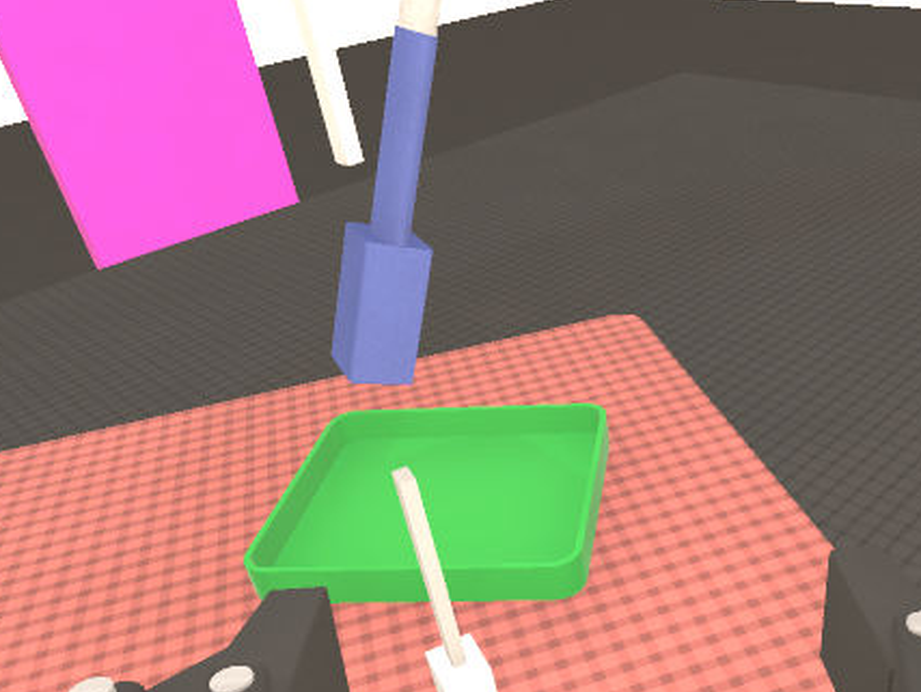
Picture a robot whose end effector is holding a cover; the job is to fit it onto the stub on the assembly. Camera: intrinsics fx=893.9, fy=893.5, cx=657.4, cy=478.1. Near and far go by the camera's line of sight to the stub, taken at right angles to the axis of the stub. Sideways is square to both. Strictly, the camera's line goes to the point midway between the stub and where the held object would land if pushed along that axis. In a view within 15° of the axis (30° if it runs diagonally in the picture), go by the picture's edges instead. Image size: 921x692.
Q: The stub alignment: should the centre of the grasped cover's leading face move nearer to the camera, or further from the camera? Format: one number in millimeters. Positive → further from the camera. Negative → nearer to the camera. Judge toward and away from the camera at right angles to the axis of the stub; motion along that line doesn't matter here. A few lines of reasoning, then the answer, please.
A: Leading end at (371, 370), stub at (403, 475)
Gap along the axis ≈ 22.6 mm
Pushed straight on, it lands at (401, 472)
Its miss has a component of 3.5 px further from the camera
Scale that way ≈ 2.82 px/mm
Offset = 3.5 / 2.82 = 1.2 mm
=> -1.2

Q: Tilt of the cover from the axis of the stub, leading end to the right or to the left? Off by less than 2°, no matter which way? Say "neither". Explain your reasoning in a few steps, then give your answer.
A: Leading end at (371, 370)
50 mm back along its center line: (410, 74)
If it were straight, that would be at (283, 71)
The difference has a component of 124.2 px to the right
At about 6.77 px/mm, that's 124.2 / 6.77 = 18.3 mm
Its top leans asin(18.3 / 50) = 21° that way, so its leading end points to the left
=> left

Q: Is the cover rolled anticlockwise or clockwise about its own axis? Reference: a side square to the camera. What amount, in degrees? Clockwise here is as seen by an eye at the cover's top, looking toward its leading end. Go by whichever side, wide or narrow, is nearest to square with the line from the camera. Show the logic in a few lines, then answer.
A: Across its leading end, its midline runs from (339, 369) to (401, 372)
Square to the camera, that would run from (338, 365) to (403, 375)
So it's rolled about 19° anticlockwise
=> anticlockwise, 19°
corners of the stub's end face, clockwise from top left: (391, 471), (407, 466), (415, 479), (399, 485)
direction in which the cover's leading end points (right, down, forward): [-0.25, 0.89, 0.39]
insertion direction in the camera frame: [0.07, 0.81, 0.59]
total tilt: 22°
